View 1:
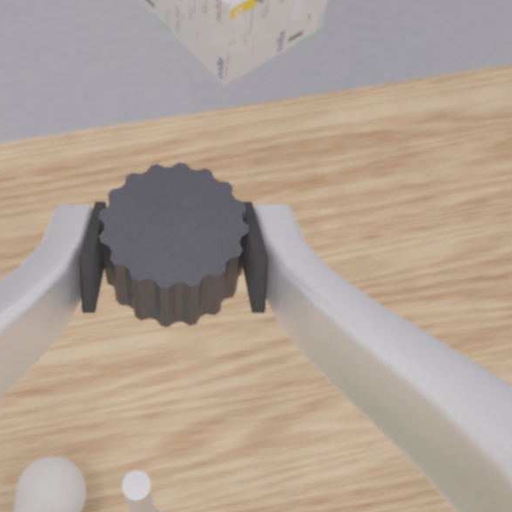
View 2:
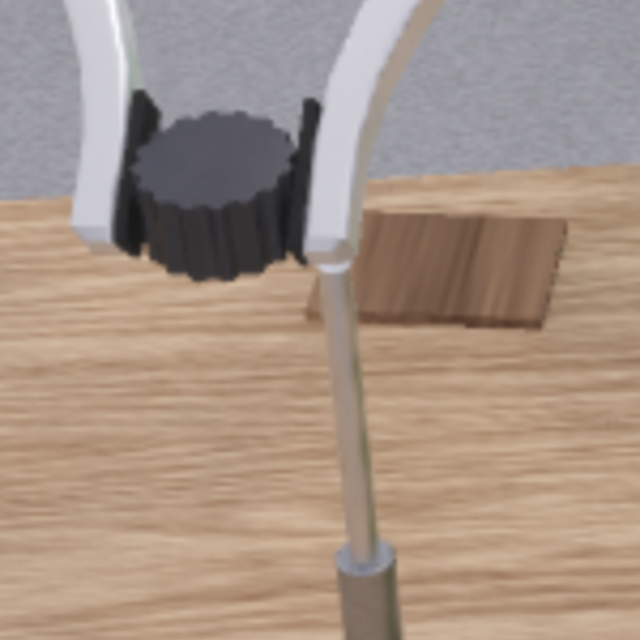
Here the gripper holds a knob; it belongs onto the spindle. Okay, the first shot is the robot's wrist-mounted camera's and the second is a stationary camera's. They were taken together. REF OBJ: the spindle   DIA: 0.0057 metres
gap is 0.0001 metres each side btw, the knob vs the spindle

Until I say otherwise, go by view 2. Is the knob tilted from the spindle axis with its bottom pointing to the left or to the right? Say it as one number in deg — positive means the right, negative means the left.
1.2
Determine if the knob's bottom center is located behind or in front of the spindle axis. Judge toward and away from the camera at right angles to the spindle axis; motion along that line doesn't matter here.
In front
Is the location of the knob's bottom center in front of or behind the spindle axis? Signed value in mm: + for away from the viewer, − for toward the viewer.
-30
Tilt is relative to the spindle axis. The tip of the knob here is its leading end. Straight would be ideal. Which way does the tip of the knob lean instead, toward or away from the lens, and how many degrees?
Away from the lens, 3.1°
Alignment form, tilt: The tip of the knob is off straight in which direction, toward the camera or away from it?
The tip is off straight by 3.1° away from the camera.
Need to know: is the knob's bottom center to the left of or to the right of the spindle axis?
Left
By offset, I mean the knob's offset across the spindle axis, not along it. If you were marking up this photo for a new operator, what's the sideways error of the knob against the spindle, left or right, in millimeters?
Left, 17 mm
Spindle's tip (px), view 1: (136, 485)
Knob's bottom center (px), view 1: (173, 264)
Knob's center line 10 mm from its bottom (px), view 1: (173, 236)
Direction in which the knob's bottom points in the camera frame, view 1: [0.00, 0.56, 0.83]
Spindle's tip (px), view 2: (334, 263)
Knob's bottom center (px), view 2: (224, 232)
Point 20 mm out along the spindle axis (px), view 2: (324, 166)
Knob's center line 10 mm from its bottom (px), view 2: (217, 182)
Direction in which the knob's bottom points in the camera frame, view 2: [0.01, 0.81, 0.58]
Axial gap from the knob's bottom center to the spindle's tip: 30 mm
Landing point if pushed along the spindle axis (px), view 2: (243, 382)
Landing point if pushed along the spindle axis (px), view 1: (174, 325)
